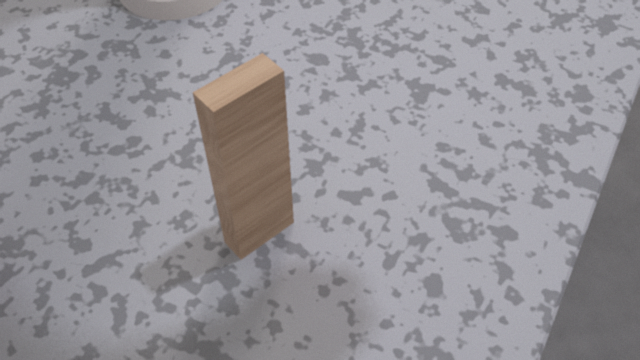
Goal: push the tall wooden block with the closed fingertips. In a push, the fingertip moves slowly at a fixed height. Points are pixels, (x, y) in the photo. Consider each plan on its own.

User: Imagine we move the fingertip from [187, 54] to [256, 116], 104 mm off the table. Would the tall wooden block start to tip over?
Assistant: Yes

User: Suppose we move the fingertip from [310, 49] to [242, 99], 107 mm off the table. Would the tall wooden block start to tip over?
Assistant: Yes.
